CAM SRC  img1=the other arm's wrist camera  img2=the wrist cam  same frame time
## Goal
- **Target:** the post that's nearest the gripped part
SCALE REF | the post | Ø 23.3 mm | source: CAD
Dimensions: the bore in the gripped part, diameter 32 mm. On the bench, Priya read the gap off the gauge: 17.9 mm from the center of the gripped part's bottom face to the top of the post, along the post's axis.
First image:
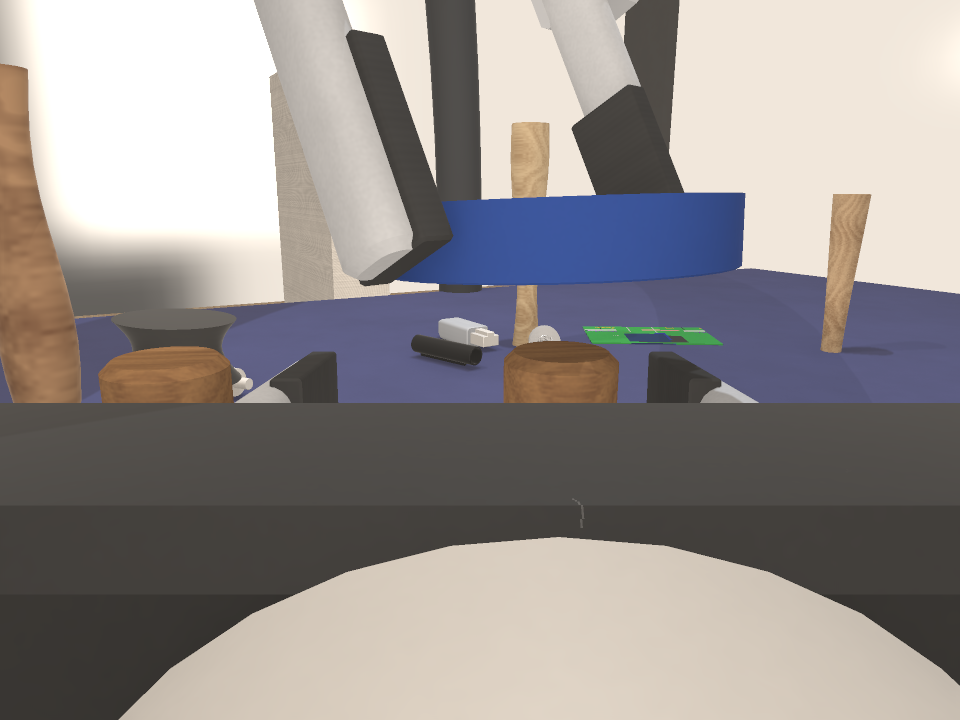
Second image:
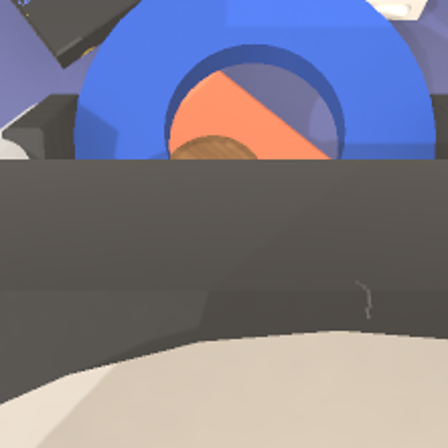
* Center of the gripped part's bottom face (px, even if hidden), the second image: (253, 143)
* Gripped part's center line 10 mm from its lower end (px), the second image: (254, 131)
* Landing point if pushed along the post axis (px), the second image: (252, 165)
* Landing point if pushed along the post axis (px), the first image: (552, 362)
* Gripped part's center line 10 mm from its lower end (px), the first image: (555, 211)
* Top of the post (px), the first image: (561, 351)
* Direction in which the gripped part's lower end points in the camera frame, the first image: [0.03, 0.98, 0.21]
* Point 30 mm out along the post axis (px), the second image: (207, 149)
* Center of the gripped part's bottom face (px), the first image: (555, 267)
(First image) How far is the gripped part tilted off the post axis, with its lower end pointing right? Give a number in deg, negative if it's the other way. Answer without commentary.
2
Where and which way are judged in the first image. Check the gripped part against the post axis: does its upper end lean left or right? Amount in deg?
Left, 2°
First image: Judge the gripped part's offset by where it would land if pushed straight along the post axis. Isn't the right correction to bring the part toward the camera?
No
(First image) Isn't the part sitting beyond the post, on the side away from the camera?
No
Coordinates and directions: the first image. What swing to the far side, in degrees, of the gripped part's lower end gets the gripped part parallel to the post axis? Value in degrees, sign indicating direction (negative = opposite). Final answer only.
2
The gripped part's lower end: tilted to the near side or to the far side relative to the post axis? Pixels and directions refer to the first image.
Near side
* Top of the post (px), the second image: (212, 186)
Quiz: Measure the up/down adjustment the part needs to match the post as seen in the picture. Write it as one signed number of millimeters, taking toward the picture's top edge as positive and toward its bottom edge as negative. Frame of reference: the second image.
-4.4 mm
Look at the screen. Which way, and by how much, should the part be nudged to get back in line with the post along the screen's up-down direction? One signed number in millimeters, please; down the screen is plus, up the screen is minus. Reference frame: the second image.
+4.4 mm
